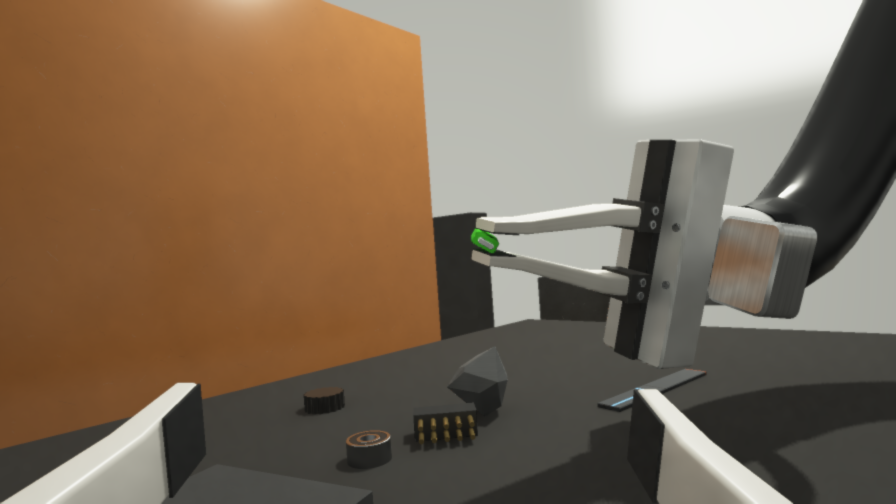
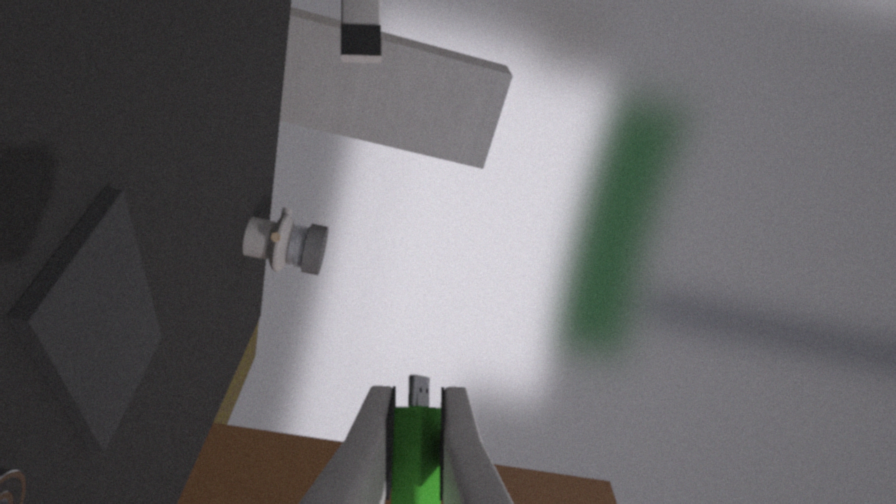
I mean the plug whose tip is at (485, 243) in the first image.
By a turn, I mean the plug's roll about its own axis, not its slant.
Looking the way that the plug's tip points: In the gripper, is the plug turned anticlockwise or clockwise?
anticlockwise
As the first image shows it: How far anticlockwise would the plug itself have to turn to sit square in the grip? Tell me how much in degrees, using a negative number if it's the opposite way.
23
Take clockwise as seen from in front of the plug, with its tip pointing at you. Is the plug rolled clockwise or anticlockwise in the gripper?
clockwise
